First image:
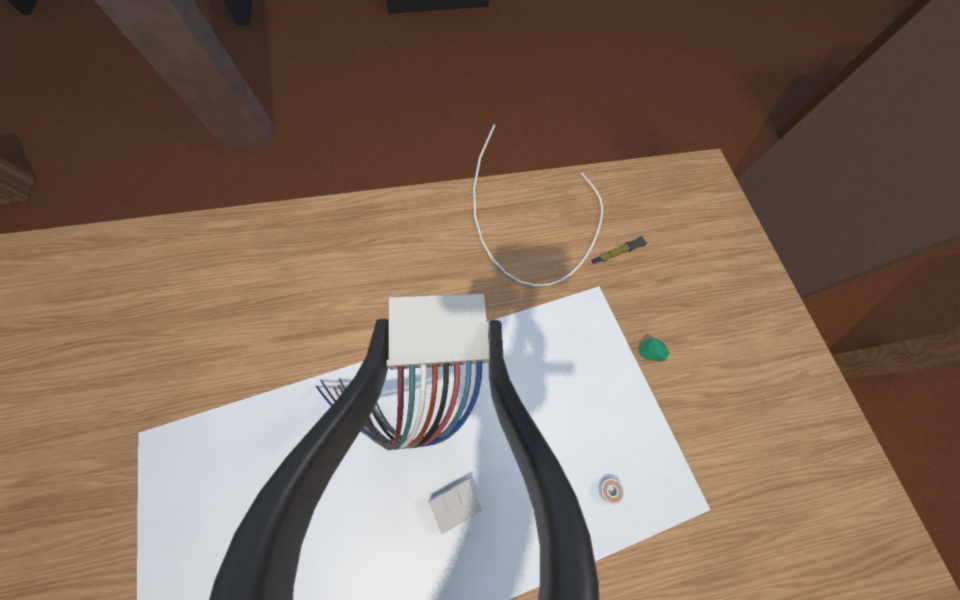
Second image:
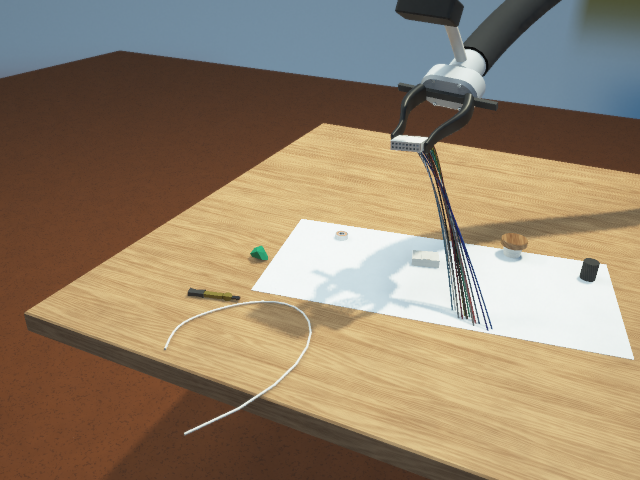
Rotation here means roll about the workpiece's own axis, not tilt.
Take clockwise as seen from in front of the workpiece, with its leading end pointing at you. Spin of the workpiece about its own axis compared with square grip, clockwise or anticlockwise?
anticlockwise

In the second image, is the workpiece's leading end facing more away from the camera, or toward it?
toward

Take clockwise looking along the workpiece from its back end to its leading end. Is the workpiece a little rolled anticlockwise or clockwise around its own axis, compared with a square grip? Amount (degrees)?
clockwise, 7.2 degrees

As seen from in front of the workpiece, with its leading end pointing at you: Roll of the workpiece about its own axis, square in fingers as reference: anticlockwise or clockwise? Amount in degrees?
anticlockwise, 7.2 degrees

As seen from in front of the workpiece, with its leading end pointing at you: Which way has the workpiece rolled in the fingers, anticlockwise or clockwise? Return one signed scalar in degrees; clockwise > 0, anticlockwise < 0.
-7.2
